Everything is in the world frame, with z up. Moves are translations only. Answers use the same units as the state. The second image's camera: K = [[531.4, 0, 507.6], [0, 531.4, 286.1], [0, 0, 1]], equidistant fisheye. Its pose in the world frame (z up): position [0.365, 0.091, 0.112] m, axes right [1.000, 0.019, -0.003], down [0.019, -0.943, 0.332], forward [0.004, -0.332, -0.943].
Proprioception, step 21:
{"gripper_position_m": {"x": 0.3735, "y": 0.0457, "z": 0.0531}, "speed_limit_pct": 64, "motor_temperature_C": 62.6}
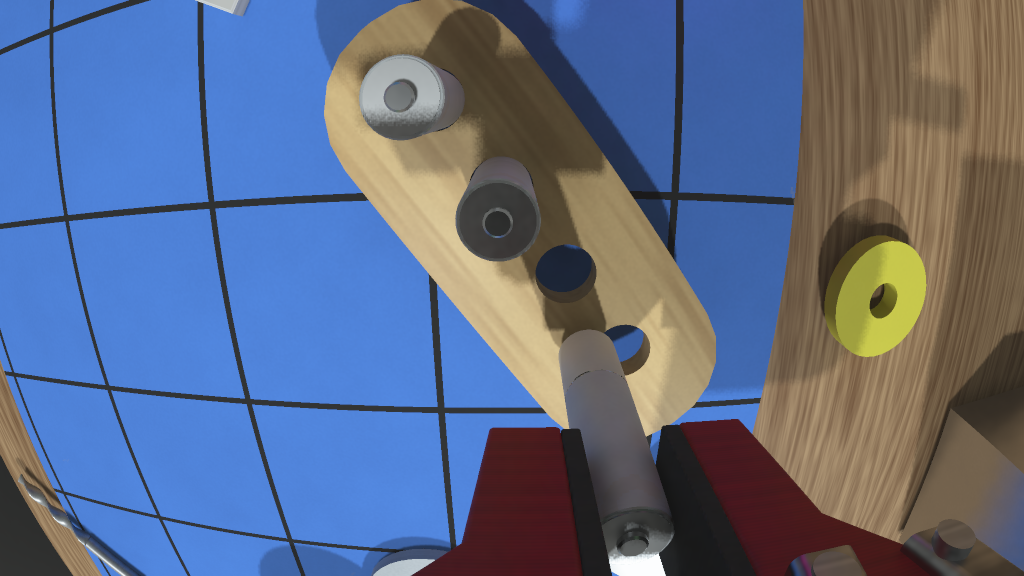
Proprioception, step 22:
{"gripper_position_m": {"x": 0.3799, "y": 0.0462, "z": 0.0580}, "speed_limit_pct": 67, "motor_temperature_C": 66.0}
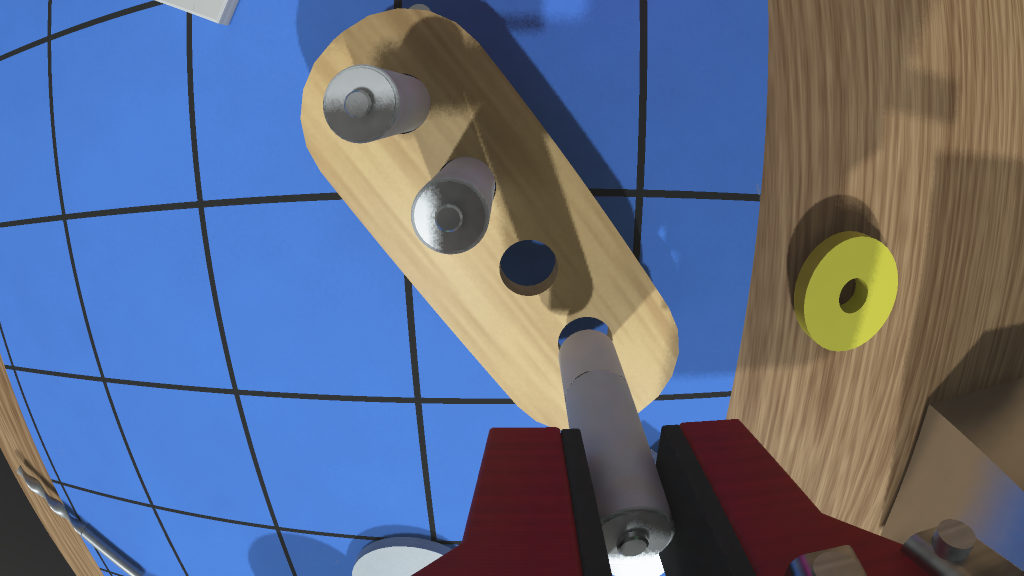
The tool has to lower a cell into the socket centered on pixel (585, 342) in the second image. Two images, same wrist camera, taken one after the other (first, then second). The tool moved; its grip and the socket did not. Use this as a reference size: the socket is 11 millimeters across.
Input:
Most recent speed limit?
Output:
67%
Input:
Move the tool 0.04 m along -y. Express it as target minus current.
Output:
{"x": 0.0000, "y": -0.0400, "z": 0.0000}
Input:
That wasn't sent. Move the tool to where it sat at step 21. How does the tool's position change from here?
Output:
{"x": -0.0064, "y": -0.0005, "z": -0.0049}
